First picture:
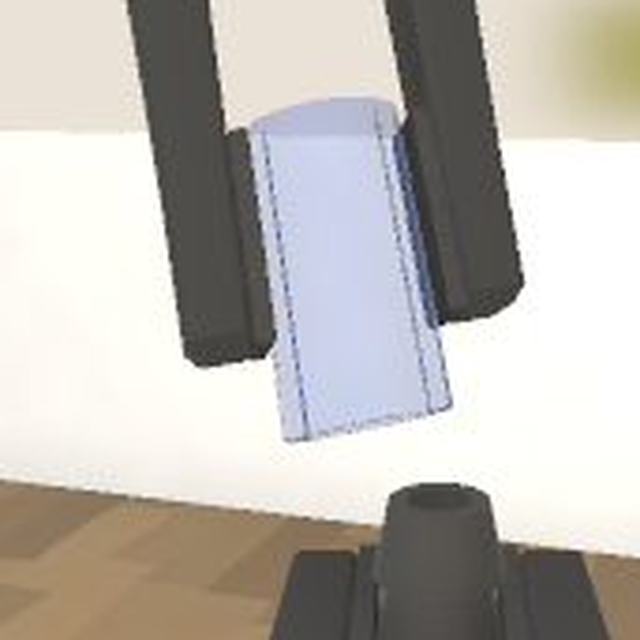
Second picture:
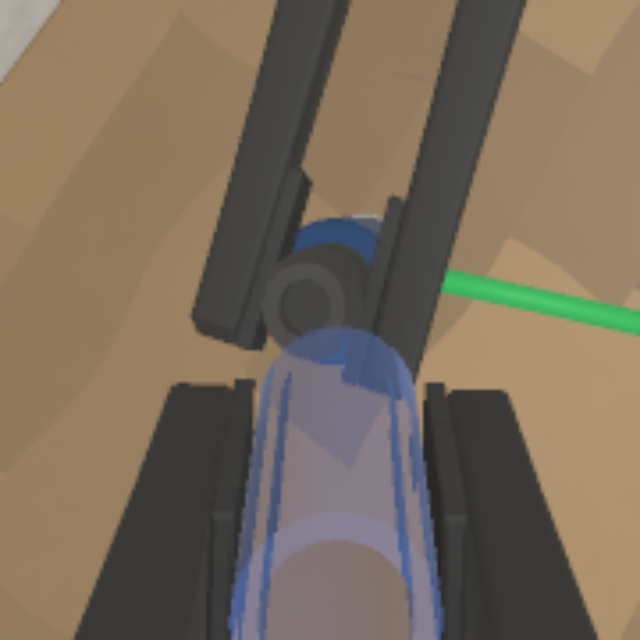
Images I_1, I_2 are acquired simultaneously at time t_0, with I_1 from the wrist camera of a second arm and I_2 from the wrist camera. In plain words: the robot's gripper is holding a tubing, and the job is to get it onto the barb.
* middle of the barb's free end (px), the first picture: (439, 499)
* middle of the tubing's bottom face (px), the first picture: (369, 425)
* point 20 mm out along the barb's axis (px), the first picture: (439, 294)
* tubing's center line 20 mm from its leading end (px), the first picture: (339, 240)
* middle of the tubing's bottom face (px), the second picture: (338, 404)
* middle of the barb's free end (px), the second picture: (304, 307)
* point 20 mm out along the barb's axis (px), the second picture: (278, 323)
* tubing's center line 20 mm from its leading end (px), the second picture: (337, 515)
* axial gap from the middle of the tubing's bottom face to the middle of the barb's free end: 5 mm
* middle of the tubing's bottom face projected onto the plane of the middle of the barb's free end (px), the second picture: (342, 398)
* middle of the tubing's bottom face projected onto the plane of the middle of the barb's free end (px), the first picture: (369, 472)
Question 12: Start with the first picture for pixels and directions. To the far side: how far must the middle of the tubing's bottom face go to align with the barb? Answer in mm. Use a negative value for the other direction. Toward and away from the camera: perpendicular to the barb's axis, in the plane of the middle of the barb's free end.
-8
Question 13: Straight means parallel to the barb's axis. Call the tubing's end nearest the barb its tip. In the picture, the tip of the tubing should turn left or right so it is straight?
left
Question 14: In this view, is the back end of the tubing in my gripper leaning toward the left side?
Yes
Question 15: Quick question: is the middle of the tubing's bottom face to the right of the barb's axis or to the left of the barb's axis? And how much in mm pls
7 mm left
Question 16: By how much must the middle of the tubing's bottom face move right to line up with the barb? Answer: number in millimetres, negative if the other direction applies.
7
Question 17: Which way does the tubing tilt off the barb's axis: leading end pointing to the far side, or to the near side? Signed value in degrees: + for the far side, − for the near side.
-18
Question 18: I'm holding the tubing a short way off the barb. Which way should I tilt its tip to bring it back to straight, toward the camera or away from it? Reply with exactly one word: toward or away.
away
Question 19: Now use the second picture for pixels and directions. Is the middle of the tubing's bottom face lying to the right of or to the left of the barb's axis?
right
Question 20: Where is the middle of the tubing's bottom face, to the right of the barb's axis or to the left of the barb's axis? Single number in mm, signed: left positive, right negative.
-5
